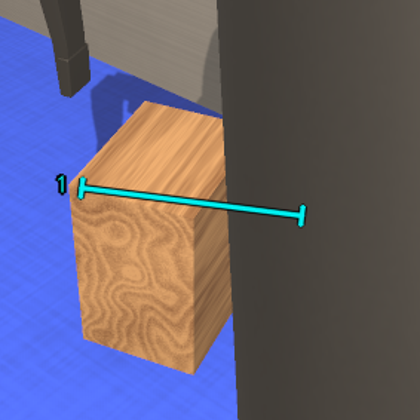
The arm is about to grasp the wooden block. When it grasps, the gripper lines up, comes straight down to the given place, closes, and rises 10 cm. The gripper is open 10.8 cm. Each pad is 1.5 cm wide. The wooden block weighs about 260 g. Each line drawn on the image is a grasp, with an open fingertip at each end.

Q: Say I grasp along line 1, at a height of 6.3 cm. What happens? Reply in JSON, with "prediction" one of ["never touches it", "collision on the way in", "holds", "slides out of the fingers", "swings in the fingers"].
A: {"prediction": "holds"}
